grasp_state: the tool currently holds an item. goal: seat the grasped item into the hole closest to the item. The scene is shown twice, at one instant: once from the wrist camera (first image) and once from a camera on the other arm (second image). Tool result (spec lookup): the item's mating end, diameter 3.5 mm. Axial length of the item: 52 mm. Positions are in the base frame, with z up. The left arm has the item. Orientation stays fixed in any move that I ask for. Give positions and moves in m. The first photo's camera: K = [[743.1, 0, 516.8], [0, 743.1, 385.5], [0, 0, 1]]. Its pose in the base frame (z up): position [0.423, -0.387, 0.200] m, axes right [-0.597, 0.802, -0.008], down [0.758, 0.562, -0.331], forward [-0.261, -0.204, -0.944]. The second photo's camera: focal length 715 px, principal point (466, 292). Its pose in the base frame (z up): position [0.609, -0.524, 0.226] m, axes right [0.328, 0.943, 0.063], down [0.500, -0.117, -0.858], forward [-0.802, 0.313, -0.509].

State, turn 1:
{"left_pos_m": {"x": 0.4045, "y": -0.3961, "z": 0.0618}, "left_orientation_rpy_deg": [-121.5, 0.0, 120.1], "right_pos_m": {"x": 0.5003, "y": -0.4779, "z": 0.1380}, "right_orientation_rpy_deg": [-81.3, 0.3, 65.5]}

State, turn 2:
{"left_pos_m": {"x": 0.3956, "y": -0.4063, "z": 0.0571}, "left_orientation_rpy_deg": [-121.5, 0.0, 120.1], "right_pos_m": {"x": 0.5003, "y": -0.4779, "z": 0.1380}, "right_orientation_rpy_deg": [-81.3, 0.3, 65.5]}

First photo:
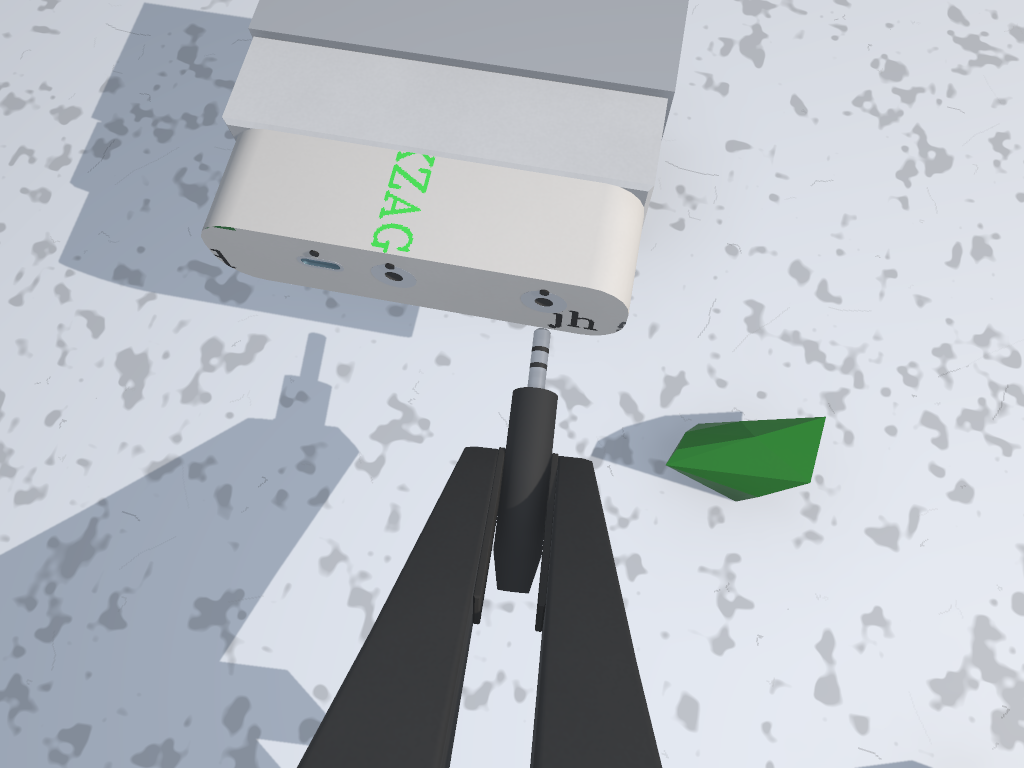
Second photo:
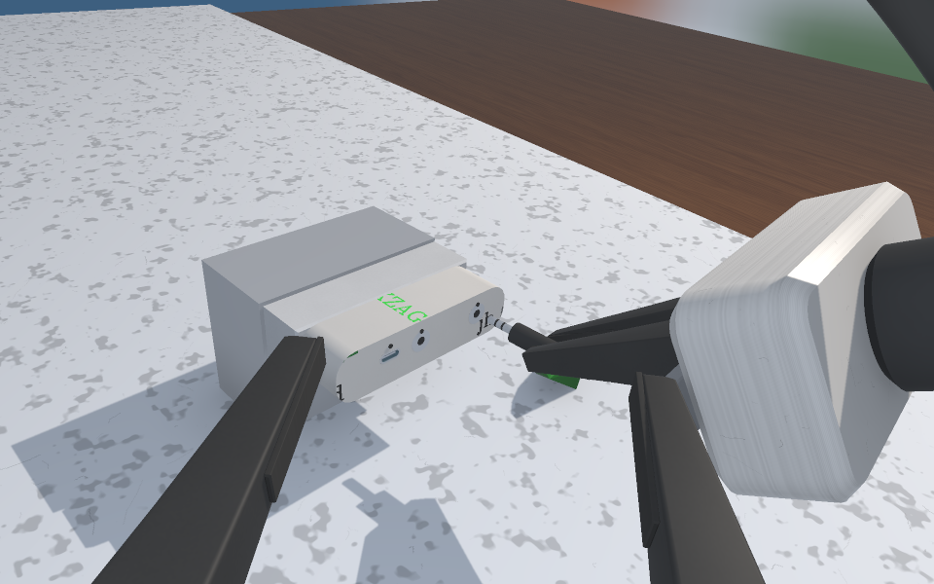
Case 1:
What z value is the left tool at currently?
0.0571
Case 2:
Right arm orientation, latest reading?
[-81.3, 0.3, 65.5]
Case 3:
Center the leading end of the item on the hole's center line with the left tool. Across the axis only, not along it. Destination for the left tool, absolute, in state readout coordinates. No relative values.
{"x": 0.3960, "y": -0.4071, "z": 0.0568}
